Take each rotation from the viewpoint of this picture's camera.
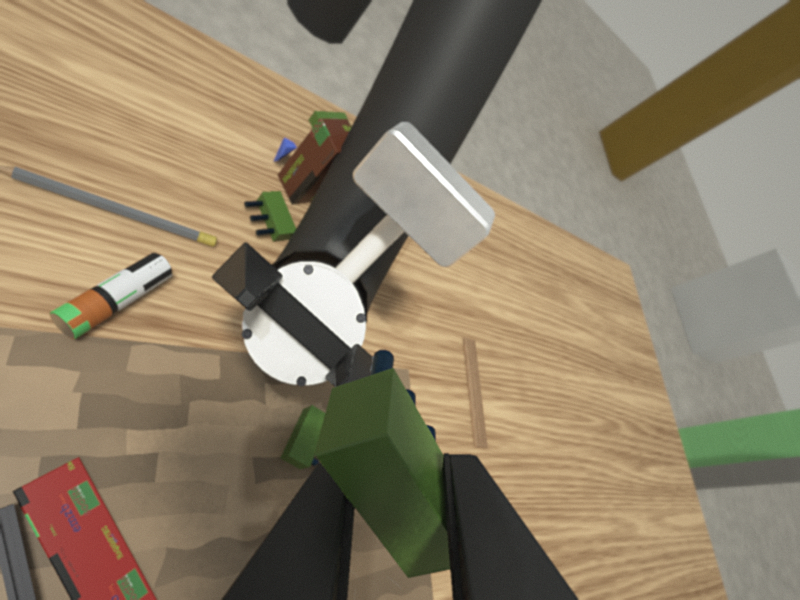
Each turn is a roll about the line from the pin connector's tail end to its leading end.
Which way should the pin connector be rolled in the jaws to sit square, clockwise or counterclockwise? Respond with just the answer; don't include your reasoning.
clockwise
